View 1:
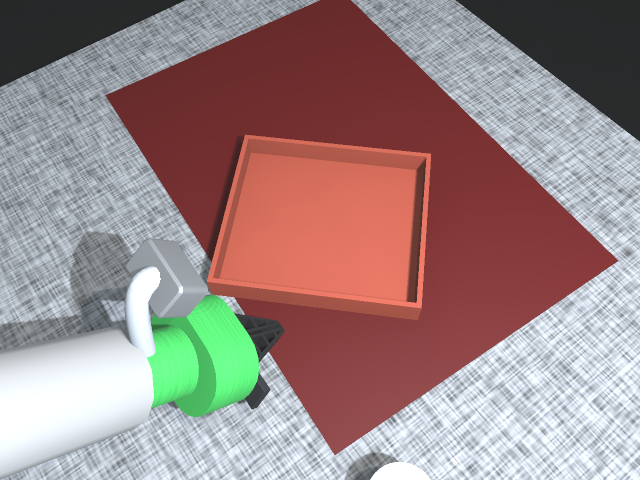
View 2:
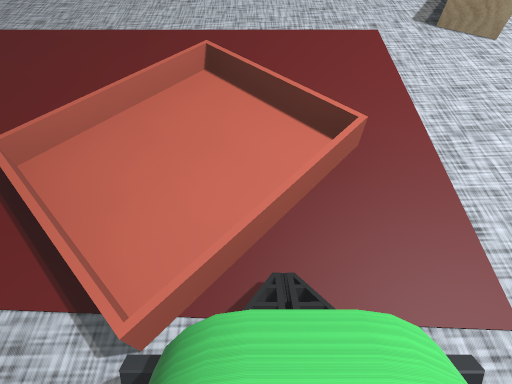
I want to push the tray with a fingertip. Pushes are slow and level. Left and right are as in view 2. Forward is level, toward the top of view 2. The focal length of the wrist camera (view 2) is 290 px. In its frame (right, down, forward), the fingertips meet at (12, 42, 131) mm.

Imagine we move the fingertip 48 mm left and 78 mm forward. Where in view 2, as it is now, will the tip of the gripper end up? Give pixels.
(198, 161)

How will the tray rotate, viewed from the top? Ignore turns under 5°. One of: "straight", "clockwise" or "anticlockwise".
straight
